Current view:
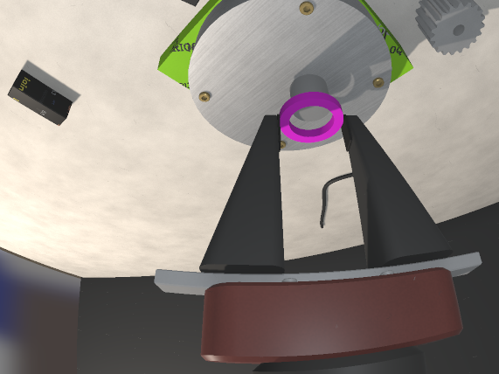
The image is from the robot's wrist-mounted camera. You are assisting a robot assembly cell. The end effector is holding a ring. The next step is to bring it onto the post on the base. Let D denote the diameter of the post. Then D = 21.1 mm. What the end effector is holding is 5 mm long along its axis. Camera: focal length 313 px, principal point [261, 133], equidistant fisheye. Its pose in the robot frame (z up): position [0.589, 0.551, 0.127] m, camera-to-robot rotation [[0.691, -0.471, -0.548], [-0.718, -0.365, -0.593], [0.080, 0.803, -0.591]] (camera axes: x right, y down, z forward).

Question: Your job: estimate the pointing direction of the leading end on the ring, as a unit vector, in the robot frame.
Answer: [0.00, -0.11, -0.99]

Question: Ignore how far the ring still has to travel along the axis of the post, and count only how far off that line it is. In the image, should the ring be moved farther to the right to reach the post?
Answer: Yes

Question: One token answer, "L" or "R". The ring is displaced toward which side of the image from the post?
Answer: L

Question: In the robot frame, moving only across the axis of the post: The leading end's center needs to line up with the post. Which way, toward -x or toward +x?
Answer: +x

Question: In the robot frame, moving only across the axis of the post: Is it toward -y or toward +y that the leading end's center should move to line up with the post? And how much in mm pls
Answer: 3 mm +y

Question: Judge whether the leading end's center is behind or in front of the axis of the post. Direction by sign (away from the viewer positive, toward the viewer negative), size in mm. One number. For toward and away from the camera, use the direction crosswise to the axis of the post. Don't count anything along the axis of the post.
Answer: 4

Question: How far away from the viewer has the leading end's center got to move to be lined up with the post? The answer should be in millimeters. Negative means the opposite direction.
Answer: -4

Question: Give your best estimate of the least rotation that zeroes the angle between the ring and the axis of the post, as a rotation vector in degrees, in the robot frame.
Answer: [0, 0, 0]

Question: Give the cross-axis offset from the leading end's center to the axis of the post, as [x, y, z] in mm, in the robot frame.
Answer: [3.0, 2.7, -0.3]
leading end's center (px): [310, 115]
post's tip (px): [311, 107]
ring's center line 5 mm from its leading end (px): [311, 121]
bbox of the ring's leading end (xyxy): [279, 91, 341, 135]
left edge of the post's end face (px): [291, 110]
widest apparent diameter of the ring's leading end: 63 px
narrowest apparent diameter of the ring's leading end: 44 px
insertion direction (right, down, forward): [0.00, -0.76, 0.65]
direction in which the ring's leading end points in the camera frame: [0.00, -0.76, 0.65]
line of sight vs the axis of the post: 45°
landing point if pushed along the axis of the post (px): [310, 113]
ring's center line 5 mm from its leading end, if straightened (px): [311, 121]
